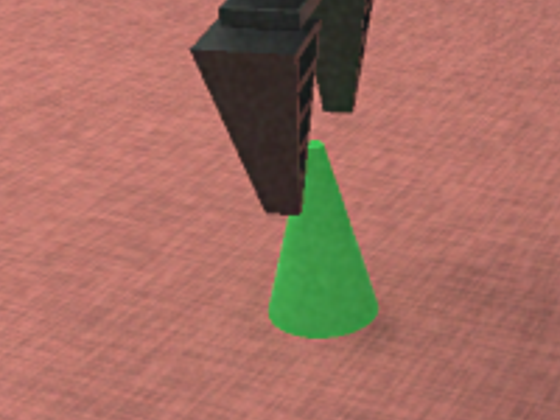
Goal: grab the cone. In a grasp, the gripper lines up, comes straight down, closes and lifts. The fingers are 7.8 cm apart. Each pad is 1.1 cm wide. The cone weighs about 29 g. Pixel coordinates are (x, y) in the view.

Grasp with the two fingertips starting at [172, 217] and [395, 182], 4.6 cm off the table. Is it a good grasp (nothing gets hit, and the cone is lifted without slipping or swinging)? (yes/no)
yes
